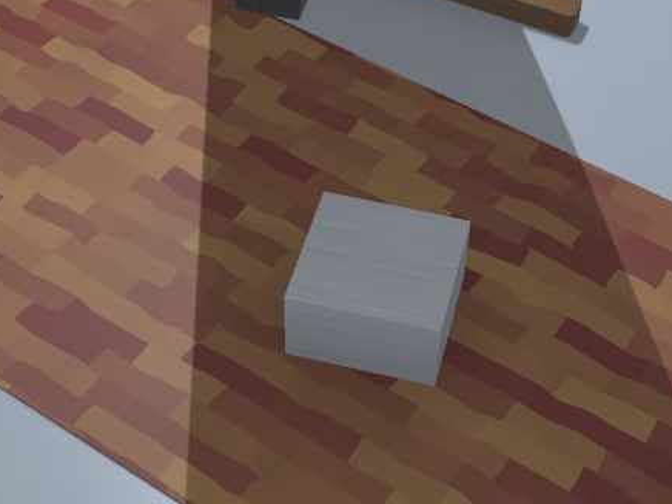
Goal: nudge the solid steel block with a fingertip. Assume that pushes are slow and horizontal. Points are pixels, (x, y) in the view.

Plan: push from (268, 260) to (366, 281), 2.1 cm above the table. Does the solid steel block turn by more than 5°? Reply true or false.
false

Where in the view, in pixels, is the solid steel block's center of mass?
(378, 287)

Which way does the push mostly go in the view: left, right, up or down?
right
